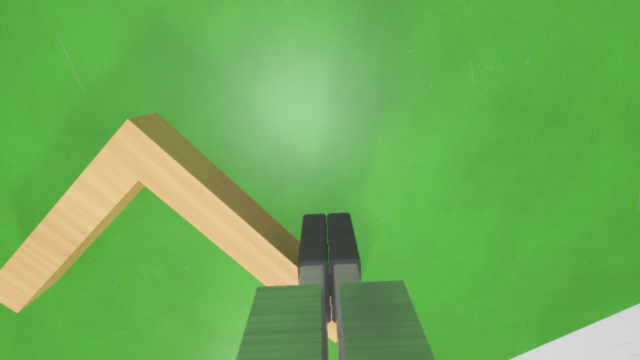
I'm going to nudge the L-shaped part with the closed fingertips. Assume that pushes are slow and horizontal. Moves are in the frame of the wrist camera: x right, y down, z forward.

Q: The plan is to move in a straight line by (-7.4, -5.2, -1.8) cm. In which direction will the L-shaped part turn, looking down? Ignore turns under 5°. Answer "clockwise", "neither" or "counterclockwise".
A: neither

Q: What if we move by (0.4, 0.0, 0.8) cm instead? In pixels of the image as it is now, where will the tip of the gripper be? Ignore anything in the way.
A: (335, 235)

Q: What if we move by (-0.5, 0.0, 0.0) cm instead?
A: (317, 239)
